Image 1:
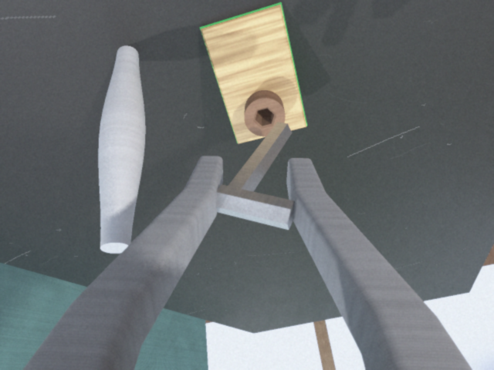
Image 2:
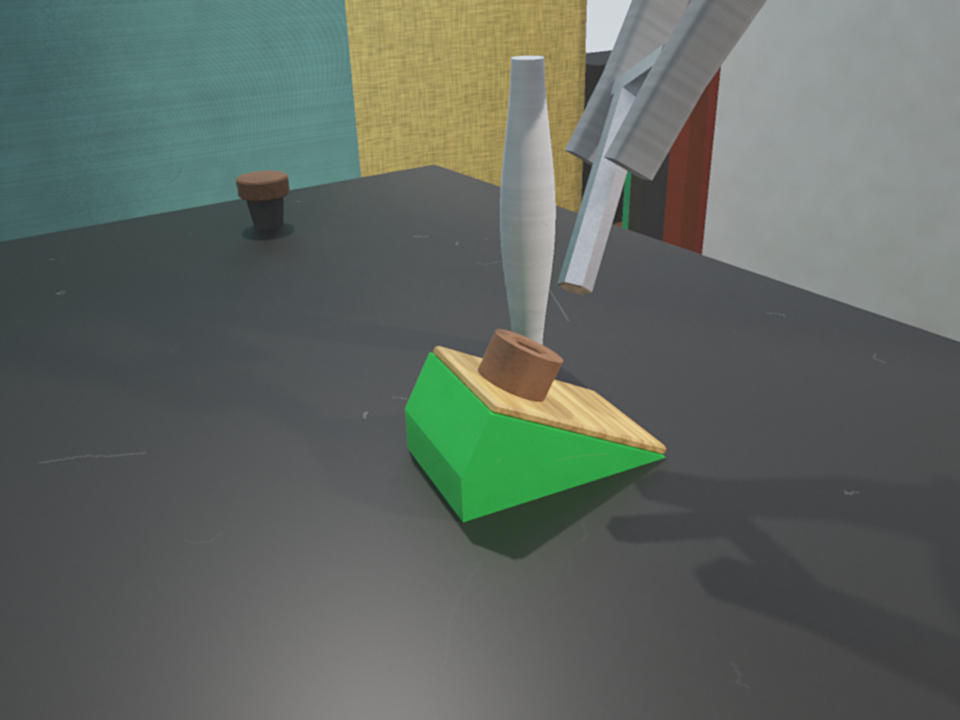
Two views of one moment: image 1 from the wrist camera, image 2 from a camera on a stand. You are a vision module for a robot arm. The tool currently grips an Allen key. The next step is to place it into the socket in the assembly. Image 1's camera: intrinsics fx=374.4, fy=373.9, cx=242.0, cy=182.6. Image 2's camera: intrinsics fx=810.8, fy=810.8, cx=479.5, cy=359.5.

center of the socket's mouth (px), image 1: x=264, y=117
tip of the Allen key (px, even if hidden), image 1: x=282, y=130
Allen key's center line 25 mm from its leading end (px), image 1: x=265, y=154
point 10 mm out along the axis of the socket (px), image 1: x=265, y=125
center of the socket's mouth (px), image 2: x=529, y=345
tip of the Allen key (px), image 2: x=573, y=289
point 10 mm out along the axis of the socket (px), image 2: x=543, y=314
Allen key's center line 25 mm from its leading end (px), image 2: x=598, y=206
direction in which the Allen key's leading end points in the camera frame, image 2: [-0.29, 0.95, -0.12]
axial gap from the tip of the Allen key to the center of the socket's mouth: 20.8 mm
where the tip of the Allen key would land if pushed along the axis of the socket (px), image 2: x=542, y=356
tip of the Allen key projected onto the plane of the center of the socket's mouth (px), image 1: x=279, y=114

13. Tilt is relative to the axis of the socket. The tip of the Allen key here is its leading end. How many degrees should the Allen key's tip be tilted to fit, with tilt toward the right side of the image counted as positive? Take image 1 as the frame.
-20°

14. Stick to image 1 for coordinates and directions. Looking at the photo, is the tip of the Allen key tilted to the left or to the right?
To the right.

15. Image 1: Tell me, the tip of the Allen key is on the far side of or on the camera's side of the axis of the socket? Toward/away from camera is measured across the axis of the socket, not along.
camera's side

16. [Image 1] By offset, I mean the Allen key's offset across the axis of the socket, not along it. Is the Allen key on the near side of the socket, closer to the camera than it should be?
Yes

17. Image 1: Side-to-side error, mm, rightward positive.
8.0 mm

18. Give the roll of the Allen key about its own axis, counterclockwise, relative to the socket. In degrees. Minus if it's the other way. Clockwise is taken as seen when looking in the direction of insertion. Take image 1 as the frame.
-16

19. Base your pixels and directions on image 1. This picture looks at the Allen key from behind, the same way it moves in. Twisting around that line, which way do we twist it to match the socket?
Counterclockwise.
